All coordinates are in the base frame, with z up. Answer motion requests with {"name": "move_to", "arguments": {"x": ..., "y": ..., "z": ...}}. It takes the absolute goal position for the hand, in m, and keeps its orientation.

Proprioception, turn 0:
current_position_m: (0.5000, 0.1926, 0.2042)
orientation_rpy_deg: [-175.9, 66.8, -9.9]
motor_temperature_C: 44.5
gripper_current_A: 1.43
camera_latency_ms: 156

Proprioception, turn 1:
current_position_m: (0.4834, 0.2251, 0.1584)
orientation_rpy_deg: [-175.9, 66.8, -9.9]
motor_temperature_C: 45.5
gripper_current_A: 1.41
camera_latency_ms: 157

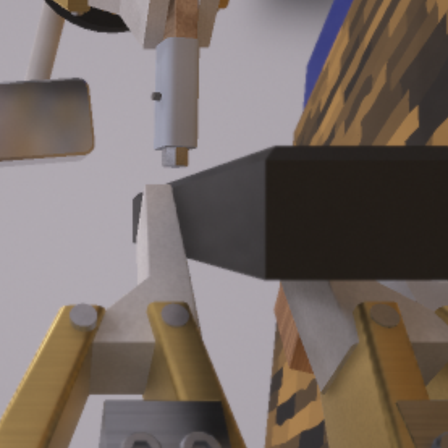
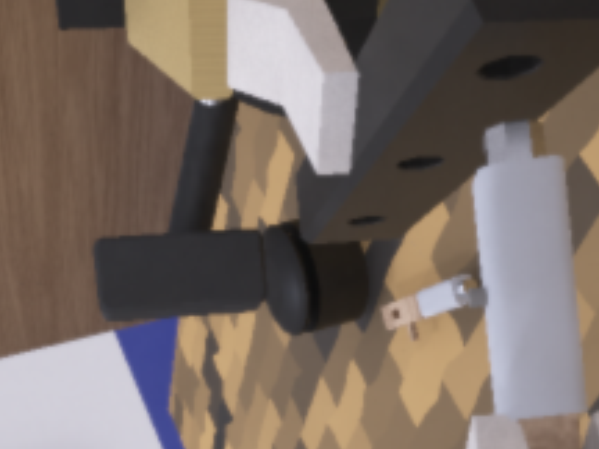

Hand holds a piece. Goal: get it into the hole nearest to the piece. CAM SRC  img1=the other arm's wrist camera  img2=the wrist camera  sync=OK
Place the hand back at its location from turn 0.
{"name": "move_to", "arguments": {"x": 0.5000, "y": 0.1926, "z": 0.2042}}
